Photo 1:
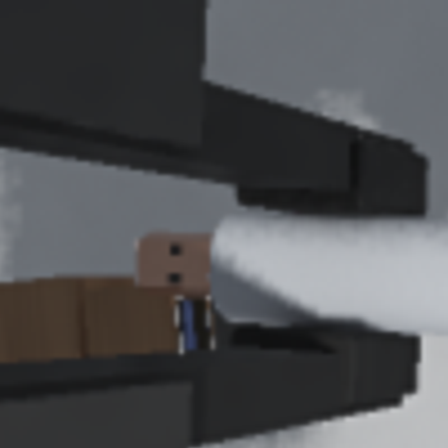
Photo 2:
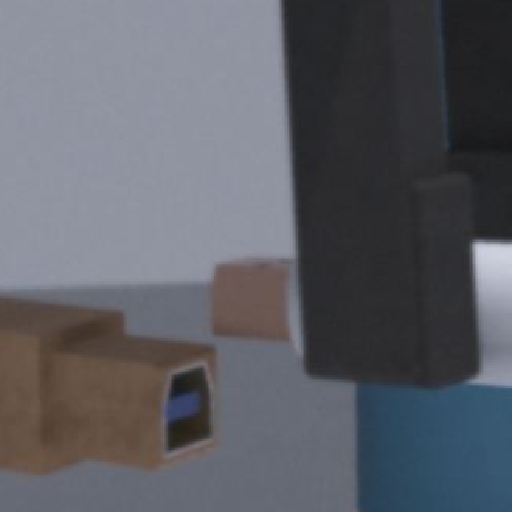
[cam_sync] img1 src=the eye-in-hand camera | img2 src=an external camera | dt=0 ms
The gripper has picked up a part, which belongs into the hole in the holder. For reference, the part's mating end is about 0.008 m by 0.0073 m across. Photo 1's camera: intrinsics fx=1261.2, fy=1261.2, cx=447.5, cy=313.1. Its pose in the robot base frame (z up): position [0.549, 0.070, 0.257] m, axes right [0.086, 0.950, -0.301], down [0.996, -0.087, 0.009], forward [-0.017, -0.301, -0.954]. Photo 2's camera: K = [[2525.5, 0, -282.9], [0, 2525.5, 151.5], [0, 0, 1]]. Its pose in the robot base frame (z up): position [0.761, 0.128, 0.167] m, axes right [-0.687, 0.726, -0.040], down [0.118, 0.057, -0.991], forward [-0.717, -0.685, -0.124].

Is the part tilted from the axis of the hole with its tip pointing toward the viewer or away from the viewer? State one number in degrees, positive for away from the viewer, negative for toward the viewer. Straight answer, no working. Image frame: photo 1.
4.0
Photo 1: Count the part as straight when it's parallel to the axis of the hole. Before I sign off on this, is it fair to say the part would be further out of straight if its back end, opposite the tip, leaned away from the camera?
No
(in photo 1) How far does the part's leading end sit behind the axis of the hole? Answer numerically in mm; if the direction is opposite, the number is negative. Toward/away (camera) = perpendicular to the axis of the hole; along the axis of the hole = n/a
-10.2
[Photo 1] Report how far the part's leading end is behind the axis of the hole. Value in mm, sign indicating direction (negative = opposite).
-10.2
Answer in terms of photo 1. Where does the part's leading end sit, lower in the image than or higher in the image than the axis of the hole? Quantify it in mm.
higher, 8.4 mm
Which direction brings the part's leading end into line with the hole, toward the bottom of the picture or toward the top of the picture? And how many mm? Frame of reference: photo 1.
down, 8.4 mm
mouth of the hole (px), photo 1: (194, 324)
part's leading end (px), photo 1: (152, 263)
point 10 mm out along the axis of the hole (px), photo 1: (262, 317)
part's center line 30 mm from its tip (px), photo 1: (370, 273)
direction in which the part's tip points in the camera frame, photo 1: [-0.93, -0.05, 0.36]
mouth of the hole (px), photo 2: (188, 407)
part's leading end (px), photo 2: (233, 294)
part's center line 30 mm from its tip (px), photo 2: (479, 312)
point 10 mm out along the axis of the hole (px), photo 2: (273, 420)
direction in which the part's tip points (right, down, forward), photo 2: [-0.62, -0.01, 0.79]
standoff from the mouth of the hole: 0.7 mm
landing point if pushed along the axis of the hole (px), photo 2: (227, 294)
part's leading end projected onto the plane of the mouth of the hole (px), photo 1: (147, 263)
